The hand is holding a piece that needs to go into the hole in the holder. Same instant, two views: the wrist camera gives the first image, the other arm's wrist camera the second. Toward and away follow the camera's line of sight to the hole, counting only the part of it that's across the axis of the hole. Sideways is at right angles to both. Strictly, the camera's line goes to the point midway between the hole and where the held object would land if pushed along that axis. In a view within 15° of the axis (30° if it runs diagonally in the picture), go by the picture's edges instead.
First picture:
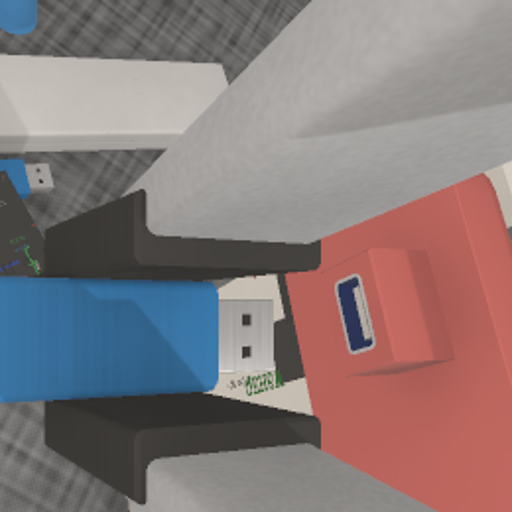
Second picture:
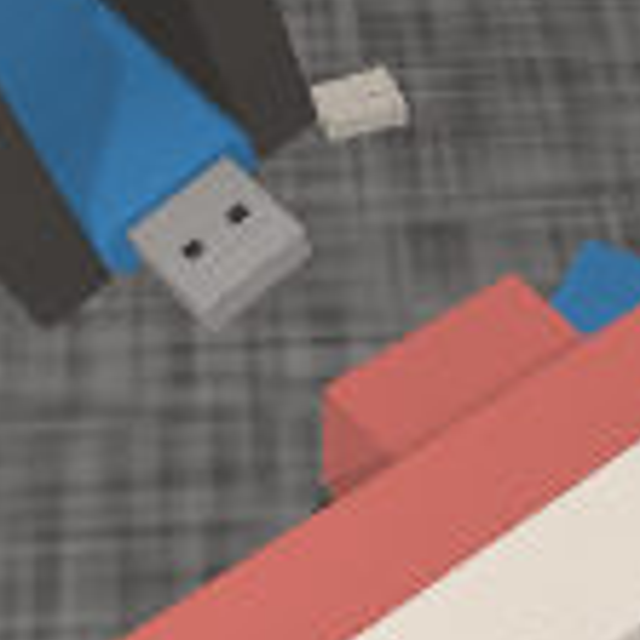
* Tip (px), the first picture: [266, 335]
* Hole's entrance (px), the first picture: [354, 314]
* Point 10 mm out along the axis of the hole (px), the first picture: [310, 314]
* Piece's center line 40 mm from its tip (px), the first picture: [42, 338]
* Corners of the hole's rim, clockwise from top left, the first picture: [336, 285], [357, 275], [373, 344], [351, 352]
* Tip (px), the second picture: [258, 281]
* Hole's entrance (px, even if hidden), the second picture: [414, 374]
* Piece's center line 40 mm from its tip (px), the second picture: [21, 45]
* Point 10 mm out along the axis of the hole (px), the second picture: [342, 303]
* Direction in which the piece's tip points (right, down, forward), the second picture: [0.64, 0.57, -0.52]
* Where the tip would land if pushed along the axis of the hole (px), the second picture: [386, 408]
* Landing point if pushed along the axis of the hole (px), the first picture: [348, 333]
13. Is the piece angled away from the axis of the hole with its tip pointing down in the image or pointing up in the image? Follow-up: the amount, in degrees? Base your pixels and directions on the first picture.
0.0 degrees
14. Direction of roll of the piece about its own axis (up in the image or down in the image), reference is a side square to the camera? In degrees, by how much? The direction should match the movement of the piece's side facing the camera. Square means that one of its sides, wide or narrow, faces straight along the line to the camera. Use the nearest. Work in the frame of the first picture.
Down, 2.3 degrees
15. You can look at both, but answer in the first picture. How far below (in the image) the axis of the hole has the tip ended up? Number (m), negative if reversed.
0.004
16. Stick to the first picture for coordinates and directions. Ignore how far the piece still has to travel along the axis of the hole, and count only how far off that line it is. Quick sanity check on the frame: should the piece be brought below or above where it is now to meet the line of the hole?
Above
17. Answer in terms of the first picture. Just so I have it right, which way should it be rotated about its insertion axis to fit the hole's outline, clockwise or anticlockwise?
Anticlockwise
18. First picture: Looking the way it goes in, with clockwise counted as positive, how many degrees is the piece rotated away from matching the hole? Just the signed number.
+16.5
